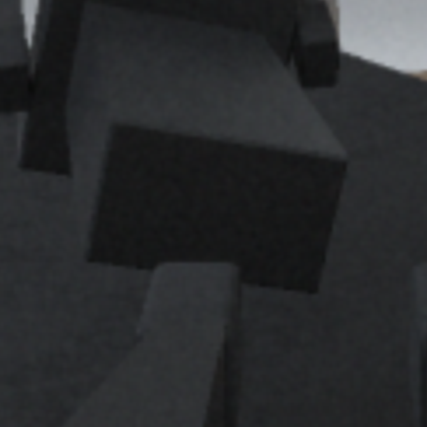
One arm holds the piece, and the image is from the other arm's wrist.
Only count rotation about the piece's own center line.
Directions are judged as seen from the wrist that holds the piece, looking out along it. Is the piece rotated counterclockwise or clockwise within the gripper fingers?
Counterclockwise
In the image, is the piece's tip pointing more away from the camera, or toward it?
Toward
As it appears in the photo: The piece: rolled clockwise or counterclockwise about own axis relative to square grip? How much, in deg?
Clockwise, 15°
